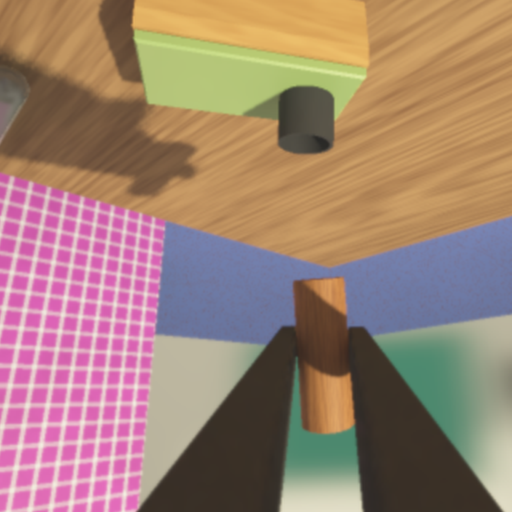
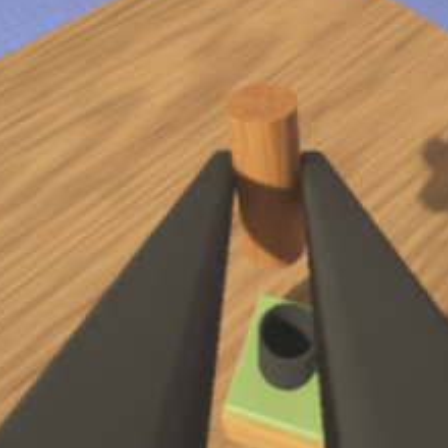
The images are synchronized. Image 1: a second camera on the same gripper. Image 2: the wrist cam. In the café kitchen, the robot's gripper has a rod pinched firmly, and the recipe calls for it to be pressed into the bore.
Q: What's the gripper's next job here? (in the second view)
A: Tilt the rod's rear end 5 degrees right and 8 degrees toward the camera, pivoting on its tip. Shift the rod 0.005 m right and 0.002 m away from the camera. Then push it straight in.
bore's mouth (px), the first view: [305, 144]
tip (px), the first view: [318, 278]
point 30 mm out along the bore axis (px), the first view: [304, 234]
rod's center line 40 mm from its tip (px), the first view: [327, 413]
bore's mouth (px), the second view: [288, 331]
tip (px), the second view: [274, 244]
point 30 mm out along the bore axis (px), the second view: [291, 271]
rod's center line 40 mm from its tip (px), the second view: [262, 113]
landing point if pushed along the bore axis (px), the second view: [272, 338]
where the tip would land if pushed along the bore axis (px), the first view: [320, 142]
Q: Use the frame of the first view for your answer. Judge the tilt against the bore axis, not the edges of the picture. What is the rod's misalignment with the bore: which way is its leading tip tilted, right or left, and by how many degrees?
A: Left, 5 degrees
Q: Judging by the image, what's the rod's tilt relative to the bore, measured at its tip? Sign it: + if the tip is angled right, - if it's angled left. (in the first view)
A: -5°
